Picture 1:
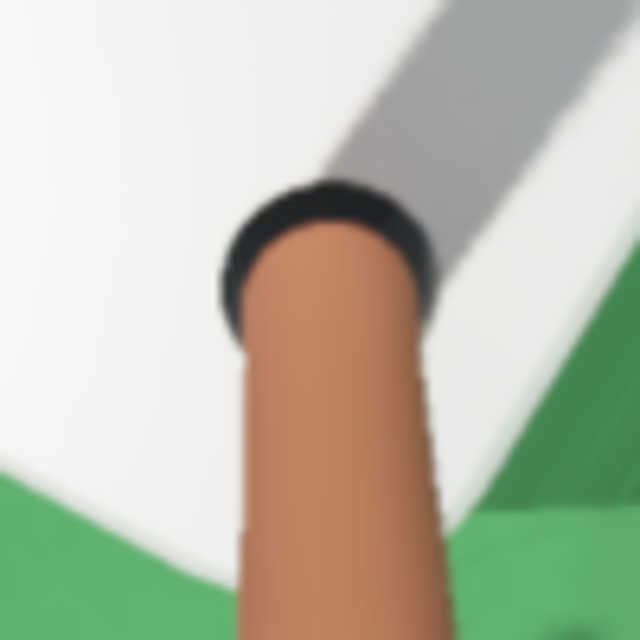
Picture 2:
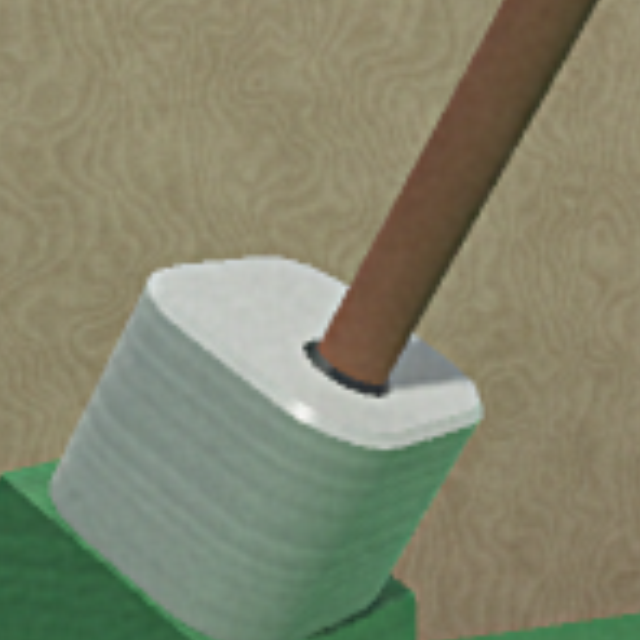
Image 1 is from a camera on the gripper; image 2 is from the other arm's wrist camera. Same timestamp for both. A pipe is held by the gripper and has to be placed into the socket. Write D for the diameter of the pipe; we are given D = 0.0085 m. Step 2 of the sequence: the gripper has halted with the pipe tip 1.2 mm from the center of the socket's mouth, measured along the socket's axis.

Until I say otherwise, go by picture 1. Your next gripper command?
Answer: It's lined up and straight, so push it straight in.
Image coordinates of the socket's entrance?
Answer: [329, 288]
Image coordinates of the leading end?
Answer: [330, 309]
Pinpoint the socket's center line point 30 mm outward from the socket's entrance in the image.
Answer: [339, 491]
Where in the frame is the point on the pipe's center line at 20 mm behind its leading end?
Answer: [337, 440]
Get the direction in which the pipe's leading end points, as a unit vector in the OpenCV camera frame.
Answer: [-0.04, -0.16, 0.99]
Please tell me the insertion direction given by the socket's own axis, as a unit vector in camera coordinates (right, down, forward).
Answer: [-0.04, -0.16, 0.99]
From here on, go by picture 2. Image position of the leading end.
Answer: [352, 361]
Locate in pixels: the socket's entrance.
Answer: [347, 368]
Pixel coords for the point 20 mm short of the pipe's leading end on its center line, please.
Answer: [437, 206]
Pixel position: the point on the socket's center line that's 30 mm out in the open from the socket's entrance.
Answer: [476, 132]
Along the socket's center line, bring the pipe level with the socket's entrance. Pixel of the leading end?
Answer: [347, 370]
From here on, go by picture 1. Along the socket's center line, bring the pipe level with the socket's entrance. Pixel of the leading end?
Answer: [330, 302]
